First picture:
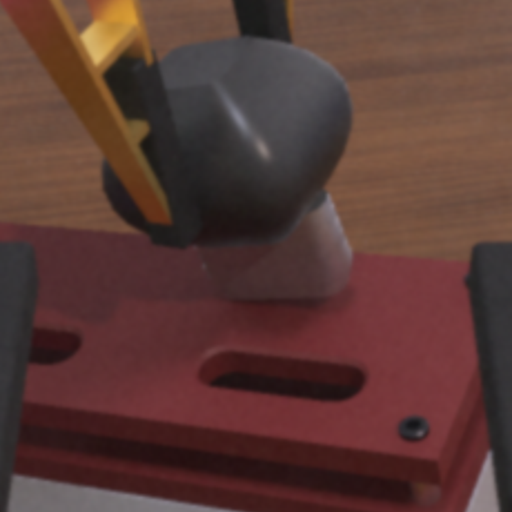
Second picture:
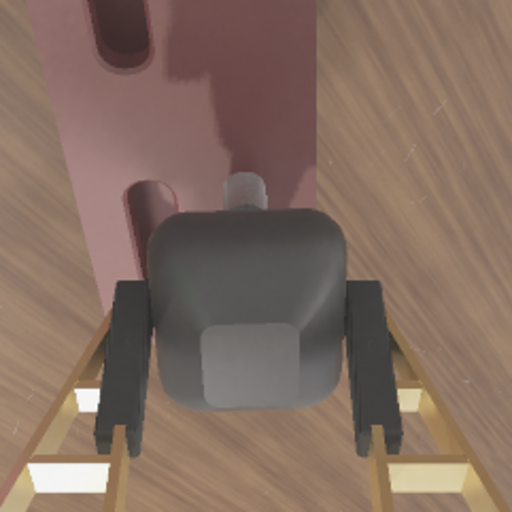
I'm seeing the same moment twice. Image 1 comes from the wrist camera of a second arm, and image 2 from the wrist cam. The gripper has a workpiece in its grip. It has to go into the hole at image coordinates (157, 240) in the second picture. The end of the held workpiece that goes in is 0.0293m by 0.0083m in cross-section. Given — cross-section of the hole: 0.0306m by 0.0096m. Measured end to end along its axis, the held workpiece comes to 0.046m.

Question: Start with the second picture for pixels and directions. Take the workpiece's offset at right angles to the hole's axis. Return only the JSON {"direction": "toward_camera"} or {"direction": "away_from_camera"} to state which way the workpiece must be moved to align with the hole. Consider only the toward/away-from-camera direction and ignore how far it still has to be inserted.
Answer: {"direction": "away_from_camera"}
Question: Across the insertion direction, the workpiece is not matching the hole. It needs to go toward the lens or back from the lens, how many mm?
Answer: Back from the lens, 8.0 mm.
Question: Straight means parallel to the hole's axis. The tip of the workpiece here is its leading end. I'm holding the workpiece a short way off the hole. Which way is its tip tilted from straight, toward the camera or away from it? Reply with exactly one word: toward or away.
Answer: away
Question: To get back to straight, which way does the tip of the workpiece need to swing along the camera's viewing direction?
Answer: Toward the camera
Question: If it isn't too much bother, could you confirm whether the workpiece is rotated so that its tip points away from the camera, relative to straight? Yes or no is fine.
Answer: Yes
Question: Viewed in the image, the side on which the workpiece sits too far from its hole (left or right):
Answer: Right
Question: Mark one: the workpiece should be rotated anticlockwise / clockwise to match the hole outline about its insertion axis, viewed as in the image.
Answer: anticlockwise
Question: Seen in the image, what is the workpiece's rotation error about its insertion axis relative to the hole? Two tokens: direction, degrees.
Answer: clockwise 2
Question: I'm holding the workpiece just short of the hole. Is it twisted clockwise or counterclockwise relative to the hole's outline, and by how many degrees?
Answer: Clockwise, 2 degrees.
